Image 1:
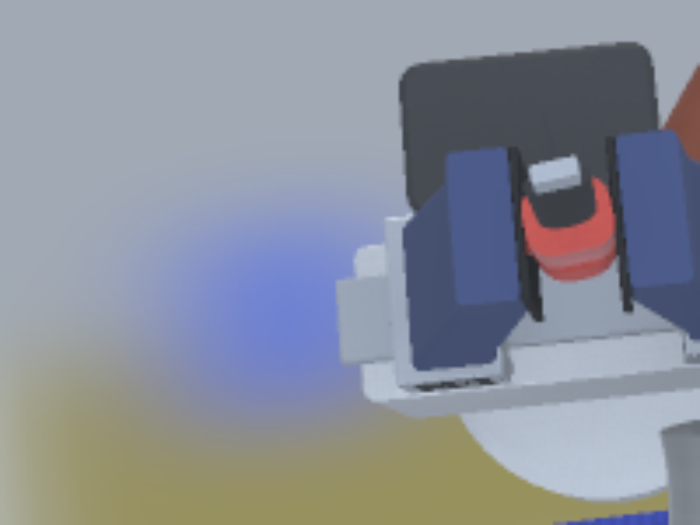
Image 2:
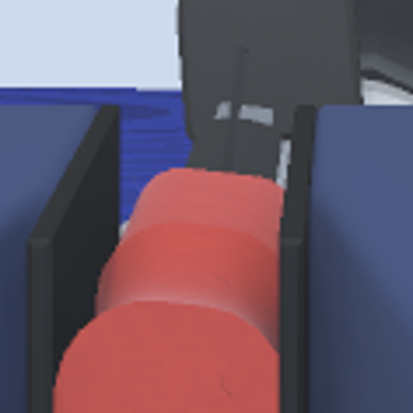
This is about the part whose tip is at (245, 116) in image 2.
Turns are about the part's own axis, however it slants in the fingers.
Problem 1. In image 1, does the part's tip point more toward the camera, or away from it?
Toward
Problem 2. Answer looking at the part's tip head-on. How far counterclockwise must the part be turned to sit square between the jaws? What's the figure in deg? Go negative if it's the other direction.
-7
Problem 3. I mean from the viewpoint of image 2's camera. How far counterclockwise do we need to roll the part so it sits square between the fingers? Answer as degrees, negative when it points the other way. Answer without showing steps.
7
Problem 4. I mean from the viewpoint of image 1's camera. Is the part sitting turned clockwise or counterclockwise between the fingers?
Counterclockwise
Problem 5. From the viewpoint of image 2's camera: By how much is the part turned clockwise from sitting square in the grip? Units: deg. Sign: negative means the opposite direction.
7
